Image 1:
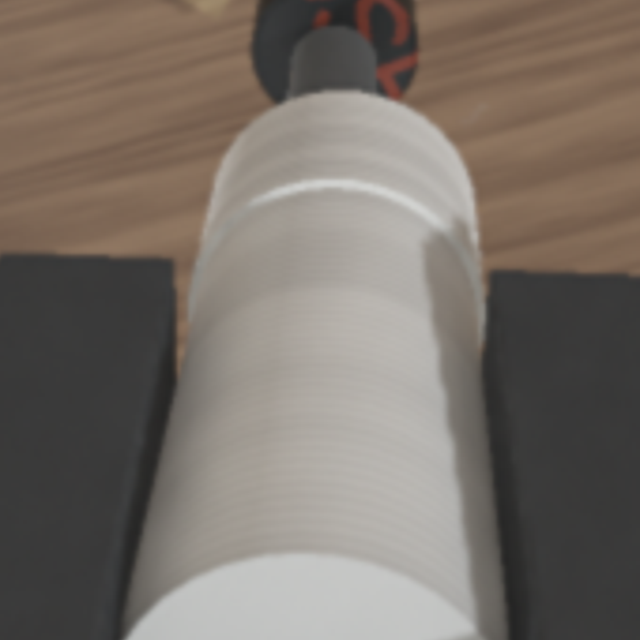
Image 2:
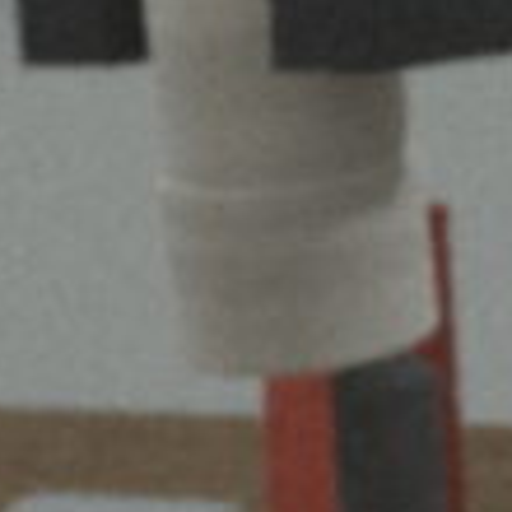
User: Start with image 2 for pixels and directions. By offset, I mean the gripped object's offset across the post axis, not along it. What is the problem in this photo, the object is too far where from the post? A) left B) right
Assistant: A

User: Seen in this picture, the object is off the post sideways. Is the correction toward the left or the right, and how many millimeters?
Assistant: Toward the right, 4.9 mm

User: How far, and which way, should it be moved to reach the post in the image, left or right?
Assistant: 4.9 mm right

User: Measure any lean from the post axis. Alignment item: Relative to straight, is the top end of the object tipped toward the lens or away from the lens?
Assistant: The top end is tipped 4.5° toward the lens.

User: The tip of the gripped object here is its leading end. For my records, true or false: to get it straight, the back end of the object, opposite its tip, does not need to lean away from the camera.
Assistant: False

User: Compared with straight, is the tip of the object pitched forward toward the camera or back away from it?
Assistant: The tip is pitched back away from the camera.

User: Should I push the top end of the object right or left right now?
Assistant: Right

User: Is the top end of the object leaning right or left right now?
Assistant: Left

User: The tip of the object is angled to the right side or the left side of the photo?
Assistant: It is angled to the right side.

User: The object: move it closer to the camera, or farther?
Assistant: Farther

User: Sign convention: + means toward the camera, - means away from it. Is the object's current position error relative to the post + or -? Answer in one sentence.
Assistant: The error is +.
